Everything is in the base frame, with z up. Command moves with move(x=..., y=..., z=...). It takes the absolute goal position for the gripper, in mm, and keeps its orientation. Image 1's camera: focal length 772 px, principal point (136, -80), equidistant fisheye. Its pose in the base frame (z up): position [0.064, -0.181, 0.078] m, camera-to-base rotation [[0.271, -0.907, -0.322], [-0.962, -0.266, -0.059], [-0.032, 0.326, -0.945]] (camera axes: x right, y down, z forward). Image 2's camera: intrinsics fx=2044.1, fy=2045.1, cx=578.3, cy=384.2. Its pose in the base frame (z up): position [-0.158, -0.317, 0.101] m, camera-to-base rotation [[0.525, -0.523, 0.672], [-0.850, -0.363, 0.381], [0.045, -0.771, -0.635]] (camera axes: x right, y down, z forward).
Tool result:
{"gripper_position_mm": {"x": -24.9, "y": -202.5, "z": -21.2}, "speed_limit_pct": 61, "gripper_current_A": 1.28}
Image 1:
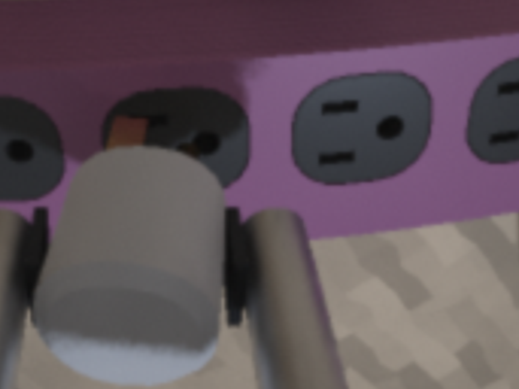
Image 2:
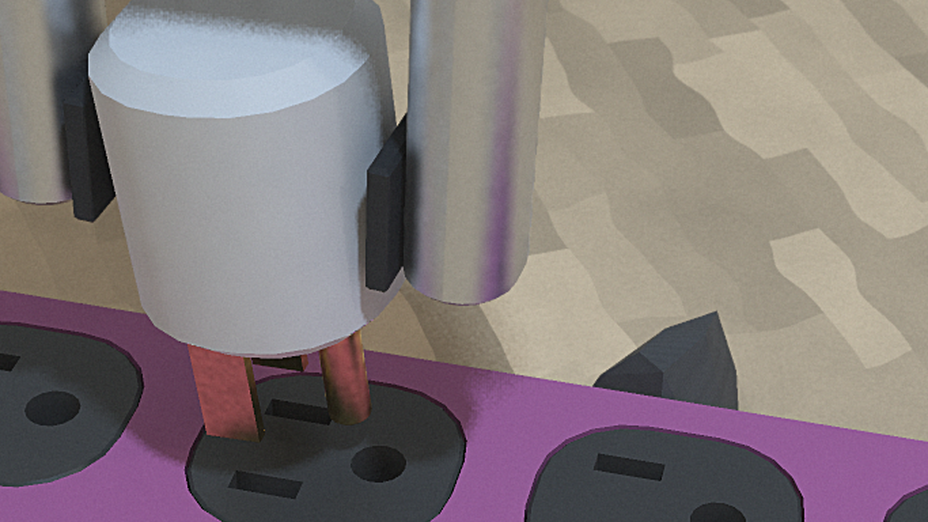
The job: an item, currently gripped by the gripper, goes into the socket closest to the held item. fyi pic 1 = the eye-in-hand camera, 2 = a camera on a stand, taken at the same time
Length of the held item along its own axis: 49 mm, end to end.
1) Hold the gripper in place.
move(x=-24.9, y=-202.5, z=-21.2)
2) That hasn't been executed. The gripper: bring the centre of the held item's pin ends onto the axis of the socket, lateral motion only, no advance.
move(x=-26.0, y=-206.8, z=-21.2)
